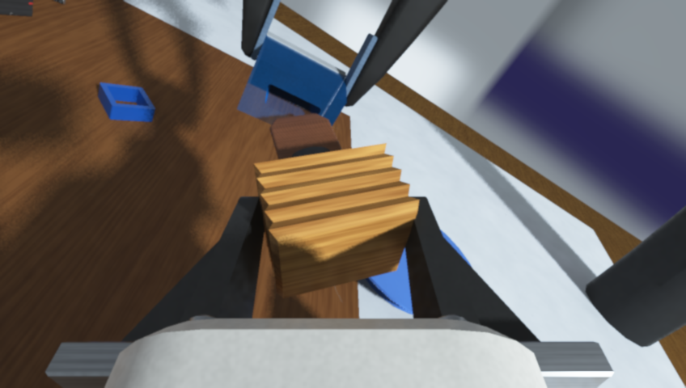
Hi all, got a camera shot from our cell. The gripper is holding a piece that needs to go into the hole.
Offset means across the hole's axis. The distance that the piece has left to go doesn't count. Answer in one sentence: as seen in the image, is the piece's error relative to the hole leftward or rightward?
Its error is rightward.
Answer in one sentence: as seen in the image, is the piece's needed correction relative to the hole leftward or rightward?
Its needed correction is leftward.
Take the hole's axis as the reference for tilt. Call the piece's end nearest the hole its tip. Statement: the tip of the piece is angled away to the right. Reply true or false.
false
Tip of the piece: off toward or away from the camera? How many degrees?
Toward, 3°
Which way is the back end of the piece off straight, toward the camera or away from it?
Away from the camera, by 3°.
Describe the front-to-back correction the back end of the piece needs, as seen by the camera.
Leaning toward the camera
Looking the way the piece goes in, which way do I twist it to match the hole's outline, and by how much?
Clockwise, 26°
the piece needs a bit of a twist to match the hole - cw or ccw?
cw
